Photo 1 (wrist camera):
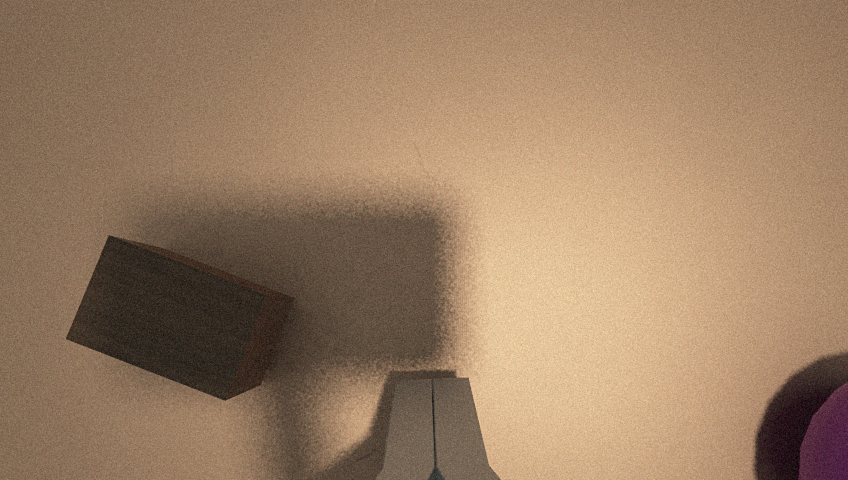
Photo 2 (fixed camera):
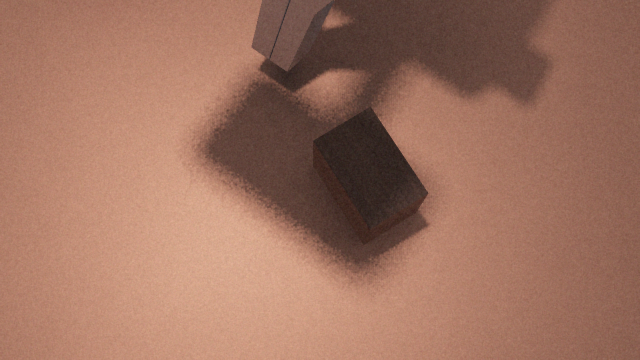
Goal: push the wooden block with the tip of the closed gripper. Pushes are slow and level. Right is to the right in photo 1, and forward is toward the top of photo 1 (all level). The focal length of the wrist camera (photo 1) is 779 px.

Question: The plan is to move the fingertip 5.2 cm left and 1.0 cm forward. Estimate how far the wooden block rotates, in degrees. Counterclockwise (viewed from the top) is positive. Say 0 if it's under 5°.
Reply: -23

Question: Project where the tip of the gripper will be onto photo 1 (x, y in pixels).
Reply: (208, 364)
